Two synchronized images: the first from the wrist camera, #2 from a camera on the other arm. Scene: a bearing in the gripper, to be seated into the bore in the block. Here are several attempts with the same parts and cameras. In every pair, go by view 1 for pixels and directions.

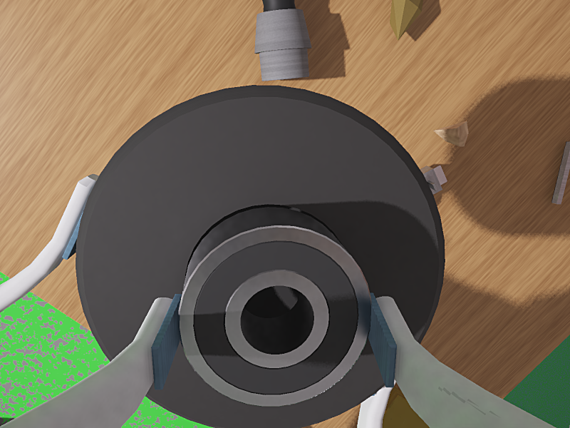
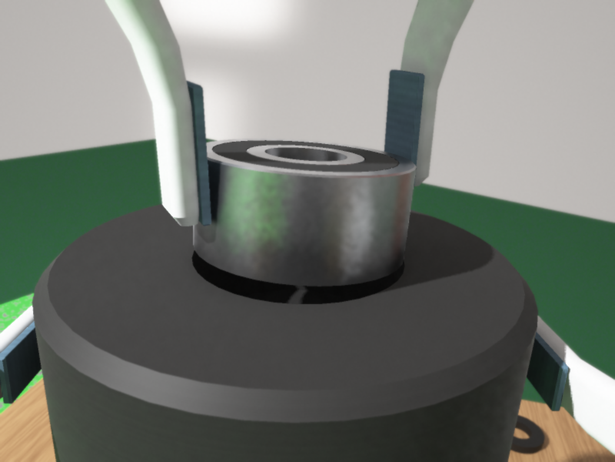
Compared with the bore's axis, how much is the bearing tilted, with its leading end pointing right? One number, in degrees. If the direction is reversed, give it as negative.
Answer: -3
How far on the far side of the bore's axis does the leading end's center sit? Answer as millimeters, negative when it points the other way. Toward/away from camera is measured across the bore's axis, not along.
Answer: 0.0
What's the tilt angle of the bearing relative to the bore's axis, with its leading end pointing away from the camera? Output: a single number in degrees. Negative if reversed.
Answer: 1

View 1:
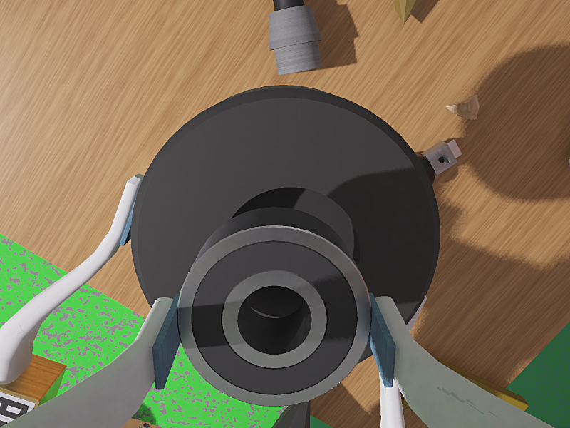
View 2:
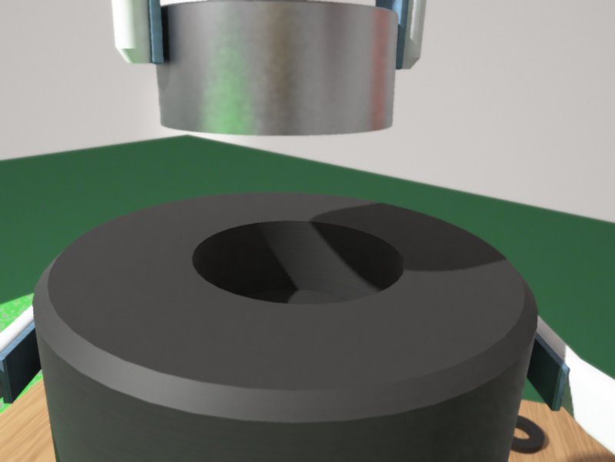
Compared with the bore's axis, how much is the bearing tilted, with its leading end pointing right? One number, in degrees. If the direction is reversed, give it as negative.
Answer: 0
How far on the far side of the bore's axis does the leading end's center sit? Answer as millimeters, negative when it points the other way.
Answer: -1.4
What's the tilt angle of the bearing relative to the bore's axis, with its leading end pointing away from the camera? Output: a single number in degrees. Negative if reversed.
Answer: 3

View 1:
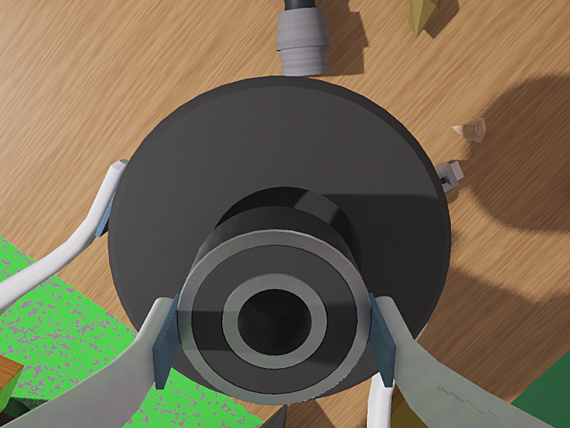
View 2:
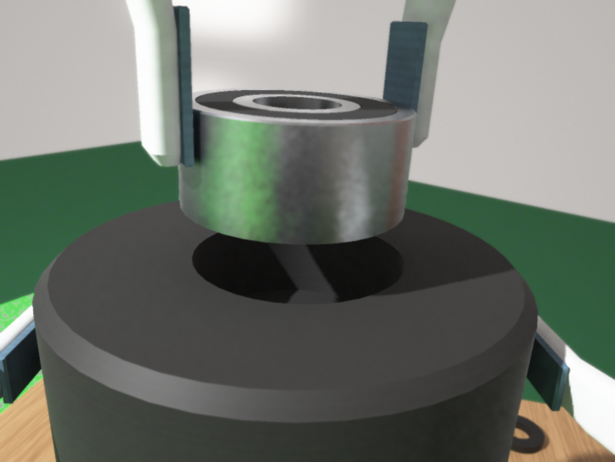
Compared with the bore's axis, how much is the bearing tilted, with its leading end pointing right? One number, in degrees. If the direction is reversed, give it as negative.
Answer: 0
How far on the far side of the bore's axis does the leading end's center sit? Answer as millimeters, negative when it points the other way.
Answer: 1.6
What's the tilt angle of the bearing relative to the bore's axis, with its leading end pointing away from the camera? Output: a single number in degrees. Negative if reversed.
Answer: -2

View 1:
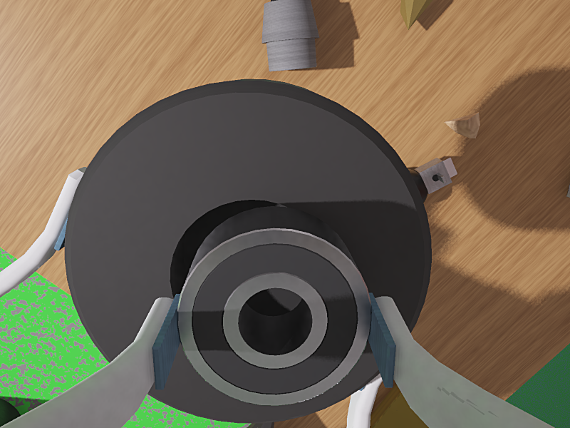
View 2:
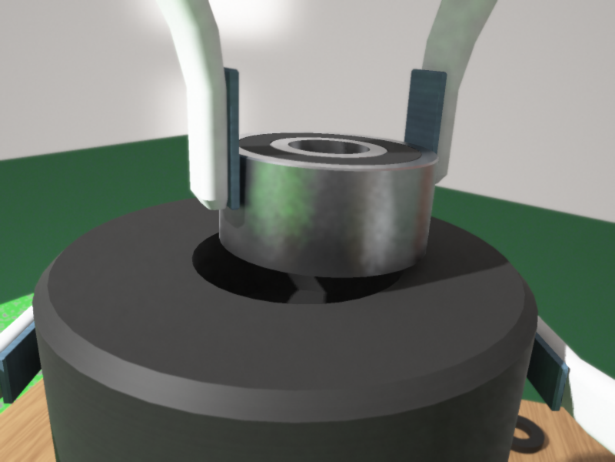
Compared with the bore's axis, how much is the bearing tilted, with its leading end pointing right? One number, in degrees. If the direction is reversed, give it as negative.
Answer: -2
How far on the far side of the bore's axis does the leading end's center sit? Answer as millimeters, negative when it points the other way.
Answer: 0.2
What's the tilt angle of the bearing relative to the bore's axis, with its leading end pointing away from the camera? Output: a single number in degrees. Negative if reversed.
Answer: 1

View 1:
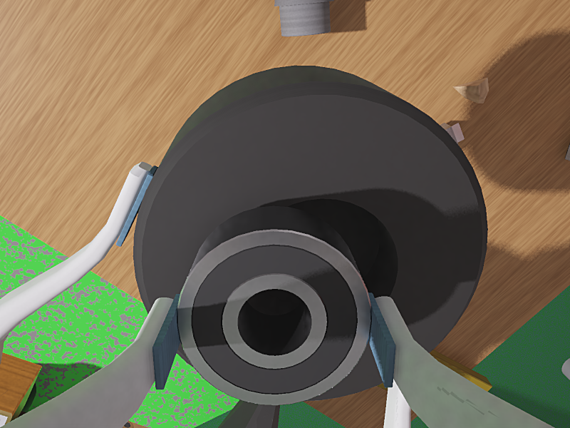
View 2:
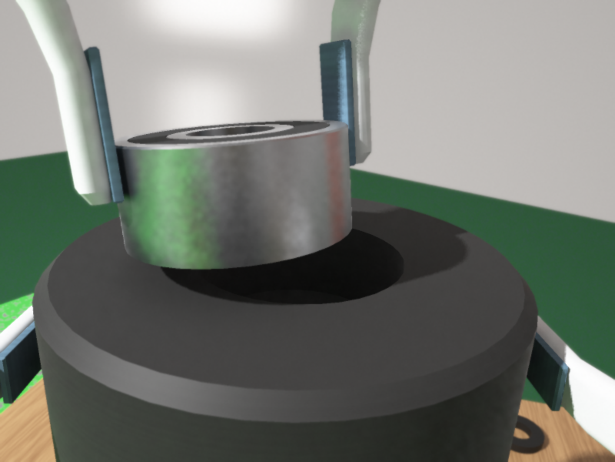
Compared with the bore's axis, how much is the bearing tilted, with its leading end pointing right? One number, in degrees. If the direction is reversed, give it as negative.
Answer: 2
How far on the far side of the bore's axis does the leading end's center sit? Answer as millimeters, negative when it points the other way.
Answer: -2.7
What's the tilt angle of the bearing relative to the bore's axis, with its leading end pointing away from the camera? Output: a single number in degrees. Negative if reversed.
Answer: 7
